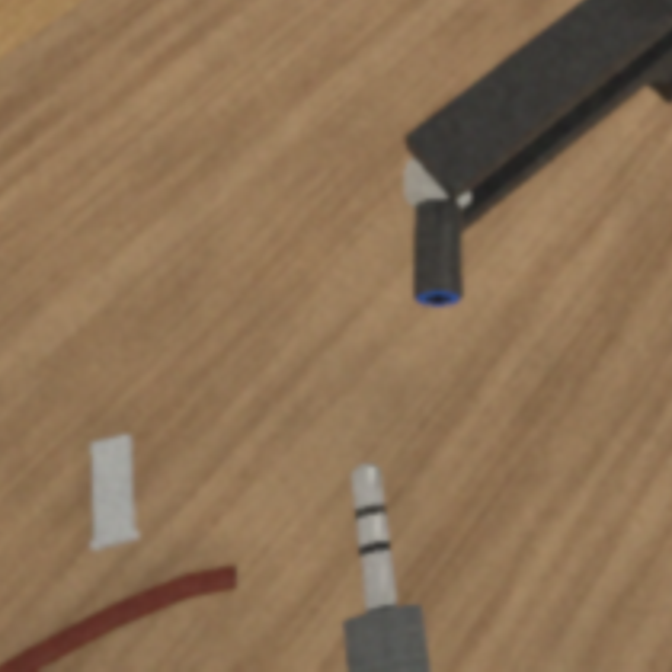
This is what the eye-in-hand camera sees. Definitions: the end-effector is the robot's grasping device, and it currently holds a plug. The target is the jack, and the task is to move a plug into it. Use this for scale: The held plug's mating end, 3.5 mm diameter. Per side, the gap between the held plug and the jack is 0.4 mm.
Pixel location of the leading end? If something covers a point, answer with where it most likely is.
(365, 466)
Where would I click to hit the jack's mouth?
(438, 299)
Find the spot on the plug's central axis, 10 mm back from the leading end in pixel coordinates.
(377, 568)
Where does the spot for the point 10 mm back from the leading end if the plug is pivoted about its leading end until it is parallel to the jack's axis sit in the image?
(360, 570)
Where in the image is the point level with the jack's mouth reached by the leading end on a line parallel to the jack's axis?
(374, 223)
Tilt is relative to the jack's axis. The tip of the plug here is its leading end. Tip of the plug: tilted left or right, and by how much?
Left by 10°
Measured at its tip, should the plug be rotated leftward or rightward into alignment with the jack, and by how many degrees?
Rightward, 10°
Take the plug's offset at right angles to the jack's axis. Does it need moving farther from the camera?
Yes.
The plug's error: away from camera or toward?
Toward the camera.
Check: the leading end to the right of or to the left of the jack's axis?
Left
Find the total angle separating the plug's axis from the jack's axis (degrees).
10°
